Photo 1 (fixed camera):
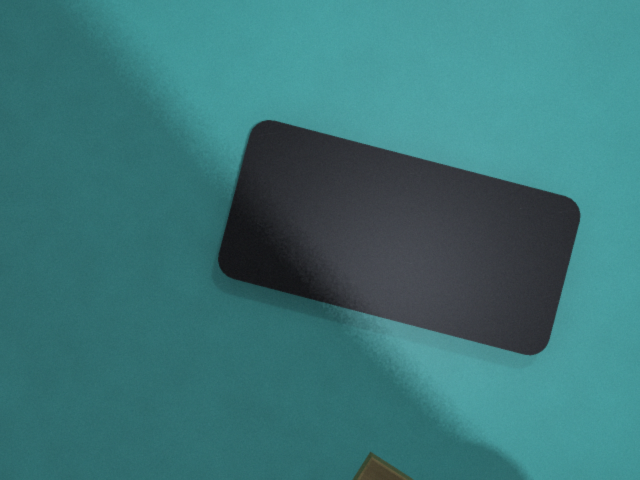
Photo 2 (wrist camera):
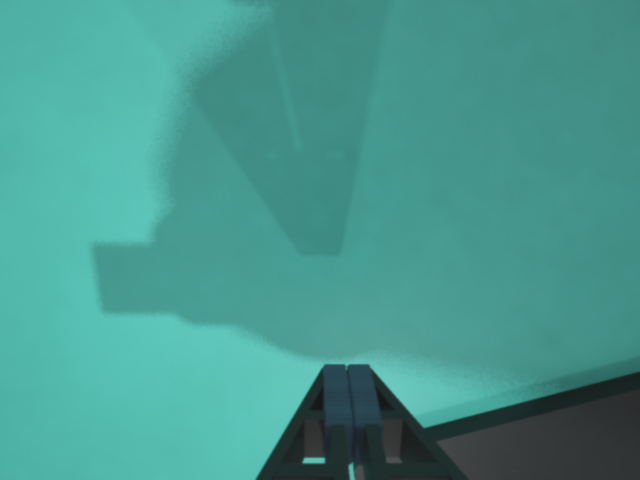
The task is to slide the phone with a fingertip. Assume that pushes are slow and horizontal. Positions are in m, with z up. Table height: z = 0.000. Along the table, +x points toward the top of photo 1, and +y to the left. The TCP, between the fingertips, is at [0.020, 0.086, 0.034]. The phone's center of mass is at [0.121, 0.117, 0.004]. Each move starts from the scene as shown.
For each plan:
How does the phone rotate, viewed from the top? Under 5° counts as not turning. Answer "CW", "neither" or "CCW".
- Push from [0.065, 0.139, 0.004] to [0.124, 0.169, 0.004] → CW
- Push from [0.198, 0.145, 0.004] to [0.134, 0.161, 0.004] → CCW
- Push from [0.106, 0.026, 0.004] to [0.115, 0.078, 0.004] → neither
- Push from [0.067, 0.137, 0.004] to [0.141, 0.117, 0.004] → CW
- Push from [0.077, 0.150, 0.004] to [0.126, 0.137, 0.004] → CW
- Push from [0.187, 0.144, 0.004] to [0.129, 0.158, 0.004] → CCW
